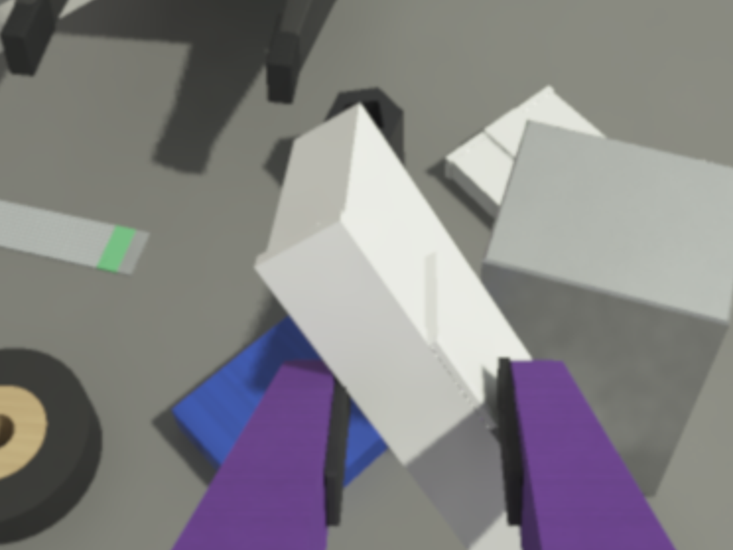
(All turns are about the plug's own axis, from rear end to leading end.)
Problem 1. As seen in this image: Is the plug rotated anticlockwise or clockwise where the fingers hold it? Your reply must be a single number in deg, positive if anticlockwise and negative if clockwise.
+31
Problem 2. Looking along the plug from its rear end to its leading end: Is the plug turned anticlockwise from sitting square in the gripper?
Yes
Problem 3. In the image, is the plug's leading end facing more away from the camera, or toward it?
Away
